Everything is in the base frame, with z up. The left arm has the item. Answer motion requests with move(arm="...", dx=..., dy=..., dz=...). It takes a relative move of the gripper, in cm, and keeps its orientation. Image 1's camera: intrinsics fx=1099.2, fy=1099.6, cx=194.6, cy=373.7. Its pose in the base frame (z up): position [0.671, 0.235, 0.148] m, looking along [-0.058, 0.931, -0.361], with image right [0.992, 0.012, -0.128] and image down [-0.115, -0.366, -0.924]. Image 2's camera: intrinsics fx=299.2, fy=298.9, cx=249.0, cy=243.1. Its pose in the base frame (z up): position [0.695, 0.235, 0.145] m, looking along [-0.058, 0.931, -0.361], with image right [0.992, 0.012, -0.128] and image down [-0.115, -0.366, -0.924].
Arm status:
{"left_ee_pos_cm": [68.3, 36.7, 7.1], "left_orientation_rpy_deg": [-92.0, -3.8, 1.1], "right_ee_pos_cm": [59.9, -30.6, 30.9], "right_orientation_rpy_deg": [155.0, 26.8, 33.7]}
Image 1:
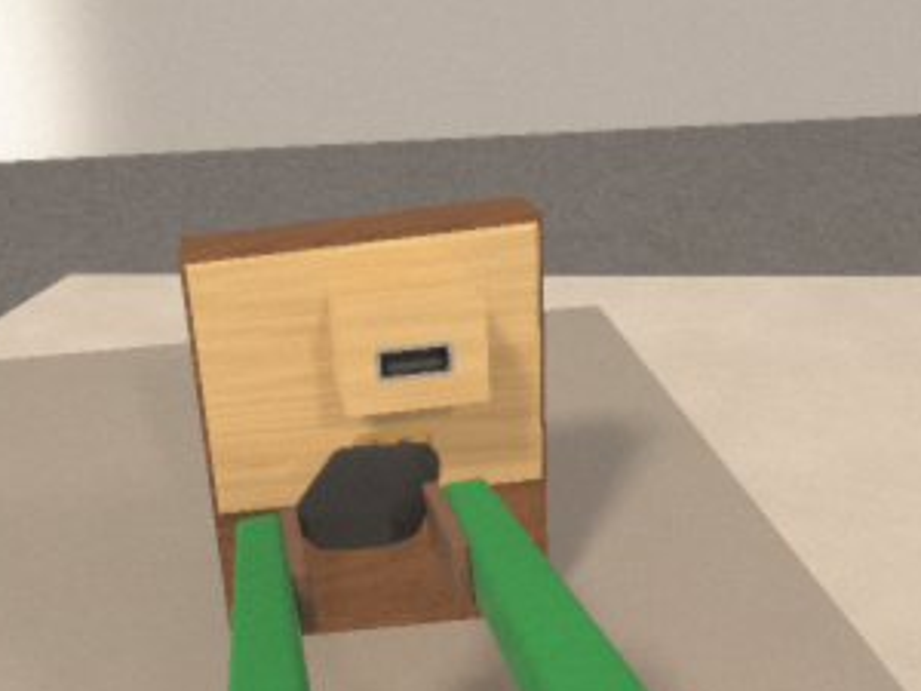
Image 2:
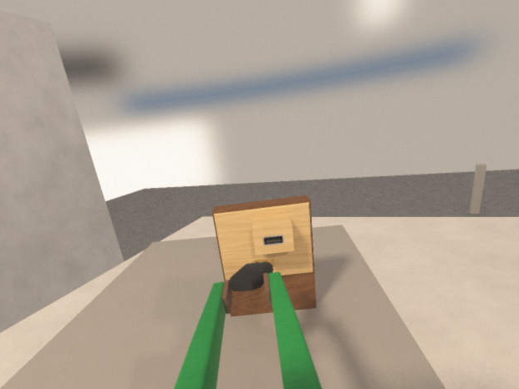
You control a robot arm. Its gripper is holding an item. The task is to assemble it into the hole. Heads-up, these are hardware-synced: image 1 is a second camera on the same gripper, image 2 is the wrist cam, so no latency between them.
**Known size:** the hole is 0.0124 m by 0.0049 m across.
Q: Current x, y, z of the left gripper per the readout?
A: [68.3, 36.7, 7.1]

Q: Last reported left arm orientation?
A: [-92.0, -3.8, 1.1]
